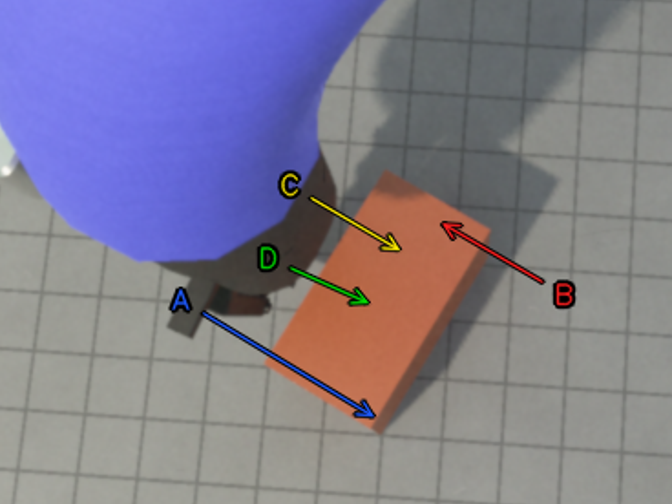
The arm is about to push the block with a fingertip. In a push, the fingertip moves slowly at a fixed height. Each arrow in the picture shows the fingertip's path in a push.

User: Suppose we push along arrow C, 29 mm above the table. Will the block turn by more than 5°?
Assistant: Yes
